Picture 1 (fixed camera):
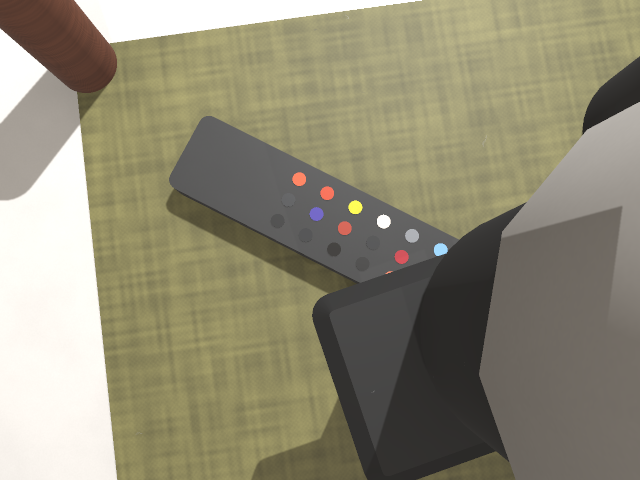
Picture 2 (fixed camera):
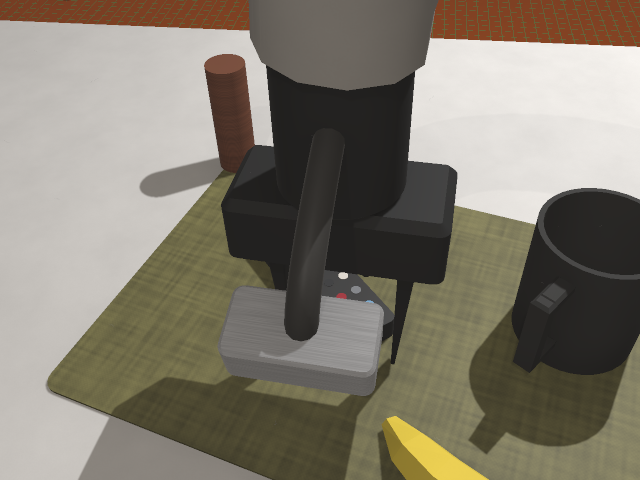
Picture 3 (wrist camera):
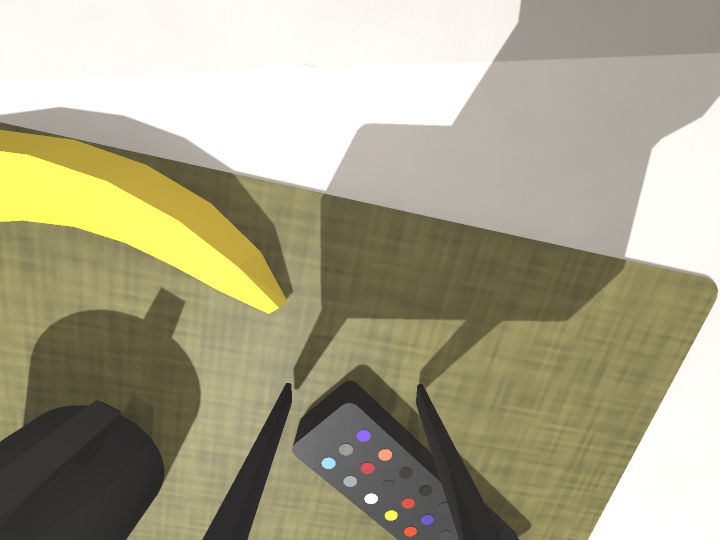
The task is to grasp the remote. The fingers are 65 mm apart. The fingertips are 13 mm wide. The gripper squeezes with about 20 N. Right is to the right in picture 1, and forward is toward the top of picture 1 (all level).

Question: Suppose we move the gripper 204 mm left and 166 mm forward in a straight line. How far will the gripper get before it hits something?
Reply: About 13 mm
